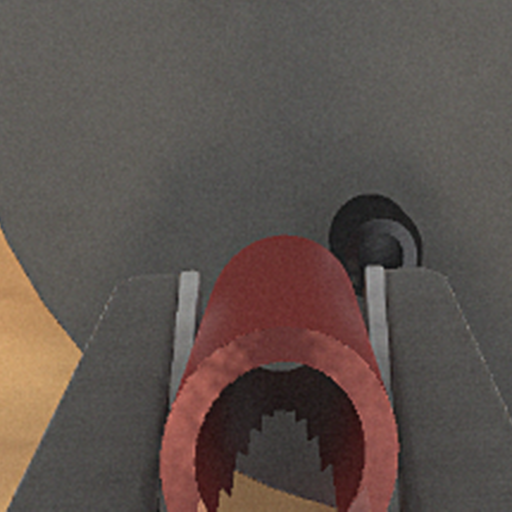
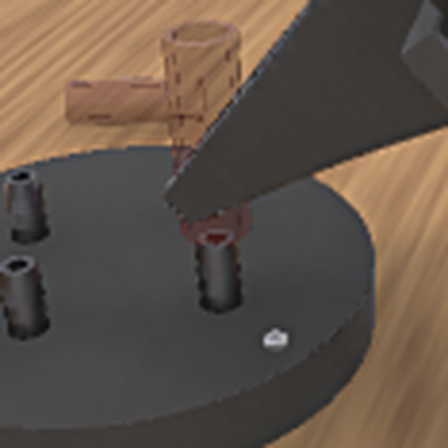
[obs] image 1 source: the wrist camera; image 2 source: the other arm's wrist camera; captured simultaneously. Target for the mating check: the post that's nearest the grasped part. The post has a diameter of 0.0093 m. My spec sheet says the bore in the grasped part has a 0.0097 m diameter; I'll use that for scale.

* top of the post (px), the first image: (381, 257)
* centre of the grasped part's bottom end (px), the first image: (282, 312)
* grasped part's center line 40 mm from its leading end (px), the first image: (280, 454)
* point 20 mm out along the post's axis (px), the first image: (401, 294)
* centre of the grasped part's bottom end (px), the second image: (215, 229)
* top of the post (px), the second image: (216, 238)
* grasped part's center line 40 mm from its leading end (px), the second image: (200, 33)
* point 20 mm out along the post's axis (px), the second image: (208, 148)
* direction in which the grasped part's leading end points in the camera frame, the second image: [0.02, 0.77, 0.64]
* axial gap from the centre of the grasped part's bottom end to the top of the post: 7.7 mm
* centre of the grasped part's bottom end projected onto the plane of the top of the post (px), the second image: (218, 264)
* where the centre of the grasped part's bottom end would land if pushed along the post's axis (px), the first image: (282, 297)
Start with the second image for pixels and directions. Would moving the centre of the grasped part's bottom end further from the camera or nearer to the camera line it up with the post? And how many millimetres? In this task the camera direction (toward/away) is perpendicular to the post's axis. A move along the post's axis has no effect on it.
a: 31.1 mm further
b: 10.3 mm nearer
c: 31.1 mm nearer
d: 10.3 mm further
d
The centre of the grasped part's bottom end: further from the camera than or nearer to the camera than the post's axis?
nearer
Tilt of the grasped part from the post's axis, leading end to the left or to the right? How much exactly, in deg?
0°
